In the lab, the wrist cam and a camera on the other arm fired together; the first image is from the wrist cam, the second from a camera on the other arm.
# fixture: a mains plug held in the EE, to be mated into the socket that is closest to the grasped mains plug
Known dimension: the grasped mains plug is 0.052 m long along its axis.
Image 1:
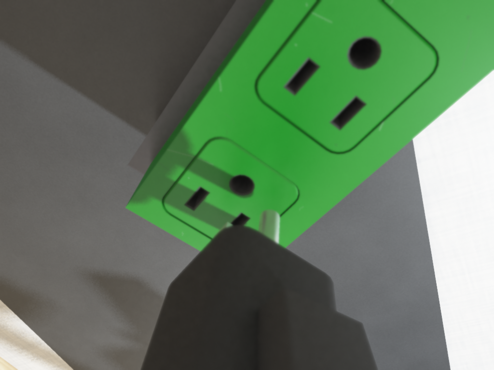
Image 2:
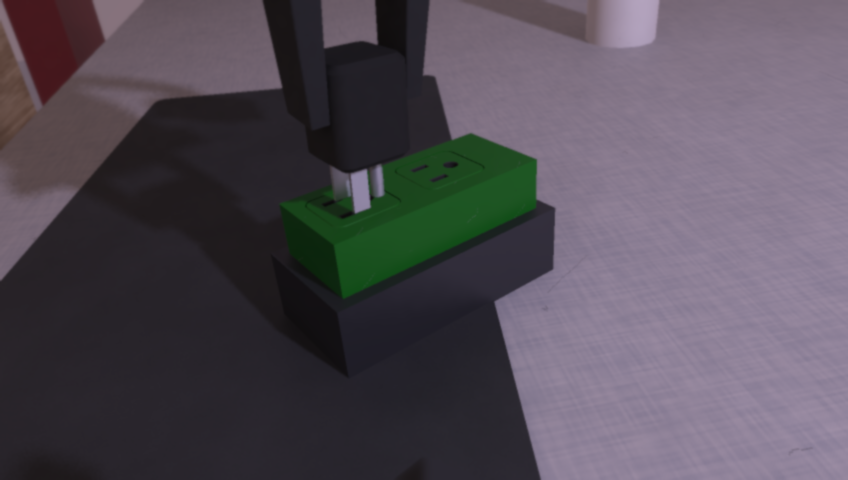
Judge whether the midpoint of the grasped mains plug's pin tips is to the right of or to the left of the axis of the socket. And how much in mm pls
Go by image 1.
Right, 8.1 mm
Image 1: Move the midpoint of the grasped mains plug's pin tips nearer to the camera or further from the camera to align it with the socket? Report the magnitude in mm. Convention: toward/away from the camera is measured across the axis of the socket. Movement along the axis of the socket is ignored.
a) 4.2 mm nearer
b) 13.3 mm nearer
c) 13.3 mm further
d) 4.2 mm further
a
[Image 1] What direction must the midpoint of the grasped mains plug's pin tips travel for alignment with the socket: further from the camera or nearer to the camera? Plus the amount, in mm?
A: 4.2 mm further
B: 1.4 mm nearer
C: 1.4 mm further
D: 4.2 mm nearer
D
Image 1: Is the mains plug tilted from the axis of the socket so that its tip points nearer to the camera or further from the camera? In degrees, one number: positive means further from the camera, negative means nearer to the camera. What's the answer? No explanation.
2
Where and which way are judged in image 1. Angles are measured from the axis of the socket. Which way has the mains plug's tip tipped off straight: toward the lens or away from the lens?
Away from the lens, by 2°.
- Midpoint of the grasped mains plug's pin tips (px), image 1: [255, 230]
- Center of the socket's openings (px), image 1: [228, 199]
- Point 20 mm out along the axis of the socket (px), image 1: [214, 256]
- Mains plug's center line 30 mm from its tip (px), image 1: [243, 334]
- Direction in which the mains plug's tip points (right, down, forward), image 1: [0.09, -0.55, 0.83]
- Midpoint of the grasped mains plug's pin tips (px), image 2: [364, 200]
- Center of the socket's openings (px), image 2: [352, 203]
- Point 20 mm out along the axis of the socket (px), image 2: [345, 153]
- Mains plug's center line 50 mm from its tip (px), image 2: [349, 59]
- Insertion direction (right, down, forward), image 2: [0.07, 0.85, 0.52]
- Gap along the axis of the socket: 4.7 mm
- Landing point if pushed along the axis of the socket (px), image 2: [365, 211]
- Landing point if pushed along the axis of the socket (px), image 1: [257, 218]
